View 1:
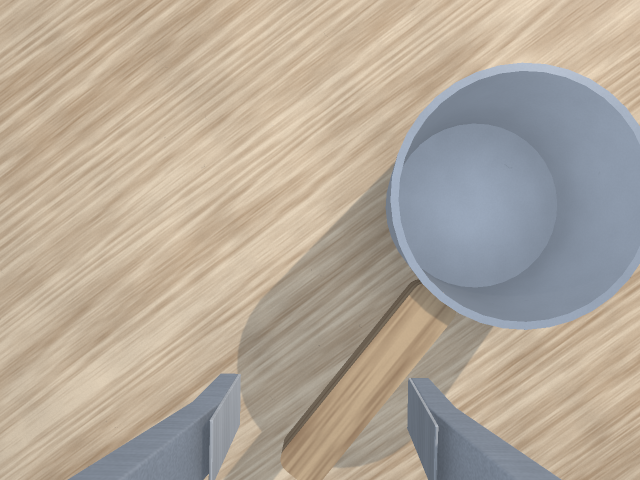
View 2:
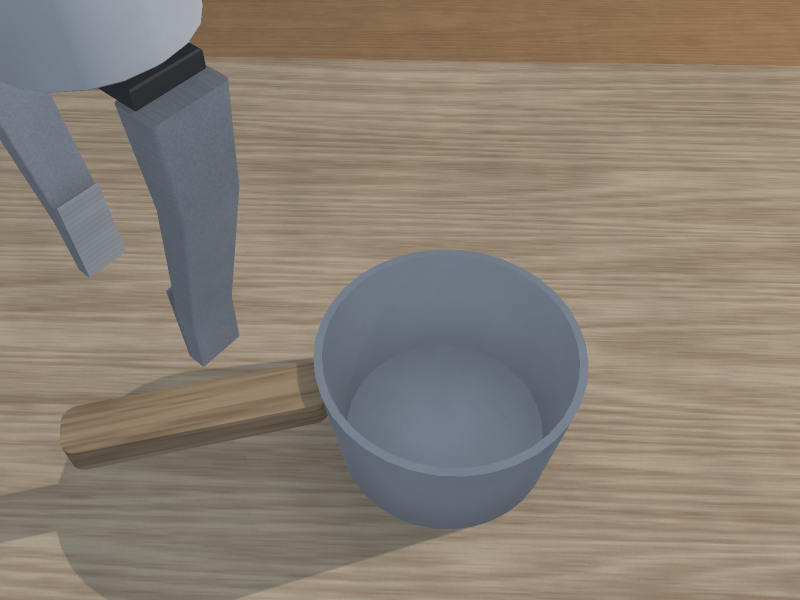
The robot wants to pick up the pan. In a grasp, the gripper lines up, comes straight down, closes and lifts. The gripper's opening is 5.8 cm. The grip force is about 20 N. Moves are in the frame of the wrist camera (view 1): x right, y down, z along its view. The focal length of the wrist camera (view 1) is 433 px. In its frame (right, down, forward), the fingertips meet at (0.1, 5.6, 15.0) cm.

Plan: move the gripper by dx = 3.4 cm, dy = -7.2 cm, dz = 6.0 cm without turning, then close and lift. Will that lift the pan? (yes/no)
yes

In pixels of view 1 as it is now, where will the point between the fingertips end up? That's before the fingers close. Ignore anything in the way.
(392, 207)

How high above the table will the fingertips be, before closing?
4.4 cm

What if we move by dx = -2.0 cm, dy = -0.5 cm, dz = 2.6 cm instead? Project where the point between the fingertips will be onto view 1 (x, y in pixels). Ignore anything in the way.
(273, 365)

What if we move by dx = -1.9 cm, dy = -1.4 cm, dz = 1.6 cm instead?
(274, 348)
